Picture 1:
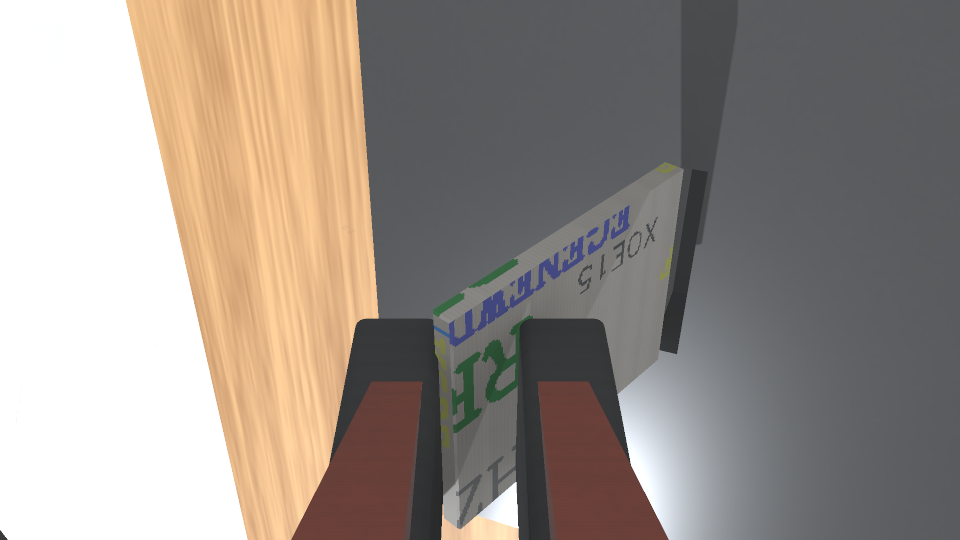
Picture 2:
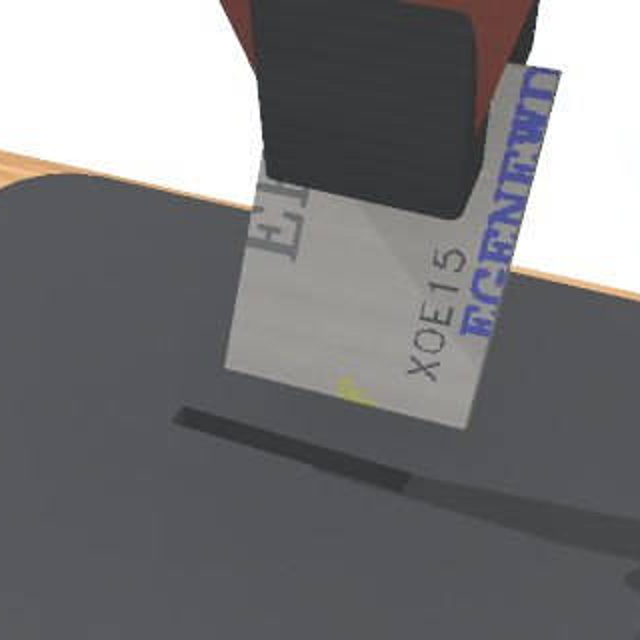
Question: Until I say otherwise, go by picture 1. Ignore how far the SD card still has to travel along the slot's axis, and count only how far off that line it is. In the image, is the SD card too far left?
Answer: Yes

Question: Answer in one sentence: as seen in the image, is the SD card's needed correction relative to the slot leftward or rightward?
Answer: Its needed correction is rightward.

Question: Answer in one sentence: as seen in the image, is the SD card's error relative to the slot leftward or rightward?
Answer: Its error is leftward.

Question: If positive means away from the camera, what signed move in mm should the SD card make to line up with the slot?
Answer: +5 mm

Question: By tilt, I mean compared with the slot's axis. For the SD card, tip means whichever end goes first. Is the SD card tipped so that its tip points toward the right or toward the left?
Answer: Its tip points toward the right.

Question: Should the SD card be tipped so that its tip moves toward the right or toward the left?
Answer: Its tip should move toward the left.

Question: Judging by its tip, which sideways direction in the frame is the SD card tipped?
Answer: Right

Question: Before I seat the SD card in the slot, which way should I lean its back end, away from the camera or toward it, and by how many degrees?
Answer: Toward the camera, by 5 degrees.
